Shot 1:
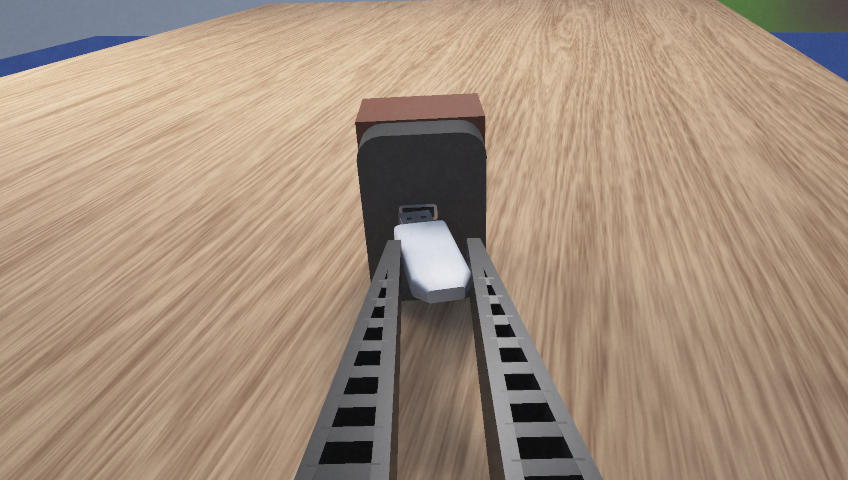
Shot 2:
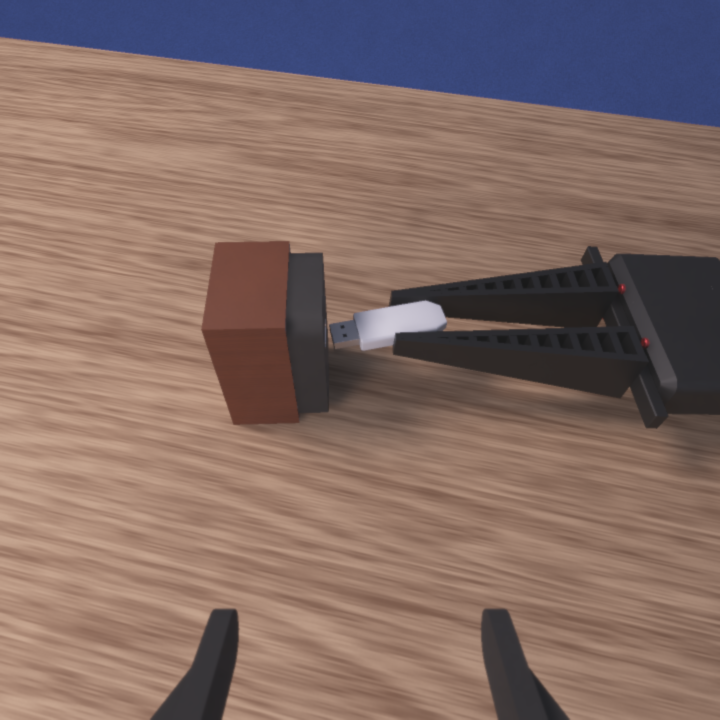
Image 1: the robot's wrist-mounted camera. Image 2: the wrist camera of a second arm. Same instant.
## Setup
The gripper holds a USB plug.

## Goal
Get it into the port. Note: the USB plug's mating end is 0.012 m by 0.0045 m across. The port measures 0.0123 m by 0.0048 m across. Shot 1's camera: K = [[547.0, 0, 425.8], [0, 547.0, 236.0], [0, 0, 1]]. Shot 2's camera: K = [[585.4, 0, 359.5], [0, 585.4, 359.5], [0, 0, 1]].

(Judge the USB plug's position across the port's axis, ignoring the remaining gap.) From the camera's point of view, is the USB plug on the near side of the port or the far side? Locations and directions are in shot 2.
The near side.
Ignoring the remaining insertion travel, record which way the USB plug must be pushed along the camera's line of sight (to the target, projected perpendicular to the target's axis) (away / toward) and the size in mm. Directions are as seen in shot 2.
Away, 1.0 mm
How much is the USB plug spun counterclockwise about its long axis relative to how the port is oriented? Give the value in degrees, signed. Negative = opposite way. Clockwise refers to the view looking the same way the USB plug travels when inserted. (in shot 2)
-2
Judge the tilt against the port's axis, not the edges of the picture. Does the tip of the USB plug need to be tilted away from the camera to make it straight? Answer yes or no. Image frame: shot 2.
yes
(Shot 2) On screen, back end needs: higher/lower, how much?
Lower, 9°
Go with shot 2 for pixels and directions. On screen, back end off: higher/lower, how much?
Higher, 9°
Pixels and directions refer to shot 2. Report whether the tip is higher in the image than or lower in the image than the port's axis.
lower
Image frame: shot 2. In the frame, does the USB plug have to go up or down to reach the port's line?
It has to go up in the frame.
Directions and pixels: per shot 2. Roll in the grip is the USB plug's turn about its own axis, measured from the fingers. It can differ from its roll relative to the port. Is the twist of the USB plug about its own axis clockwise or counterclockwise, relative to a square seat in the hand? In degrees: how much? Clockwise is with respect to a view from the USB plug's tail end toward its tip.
0 degrees
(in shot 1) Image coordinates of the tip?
(413, 216)
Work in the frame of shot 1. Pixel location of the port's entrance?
(418, 212)
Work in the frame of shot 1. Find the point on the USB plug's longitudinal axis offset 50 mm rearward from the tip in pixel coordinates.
(443, 289)
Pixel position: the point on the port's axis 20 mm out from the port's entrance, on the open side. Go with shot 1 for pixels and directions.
(418, 238)
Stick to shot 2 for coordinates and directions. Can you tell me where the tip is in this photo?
(331, 336)
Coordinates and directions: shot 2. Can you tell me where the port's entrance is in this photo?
(325, 333)
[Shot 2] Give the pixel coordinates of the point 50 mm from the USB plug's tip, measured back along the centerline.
(436, 317)
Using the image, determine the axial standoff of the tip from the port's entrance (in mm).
2.8 mm
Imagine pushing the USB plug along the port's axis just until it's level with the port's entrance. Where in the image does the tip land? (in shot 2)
(325, 336)
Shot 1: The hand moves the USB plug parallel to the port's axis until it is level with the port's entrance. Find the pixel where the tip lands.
(413, 213)
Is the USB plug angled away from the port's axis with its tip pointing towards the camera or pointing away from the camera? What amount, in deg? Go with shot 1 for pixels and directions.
away, 1 degree
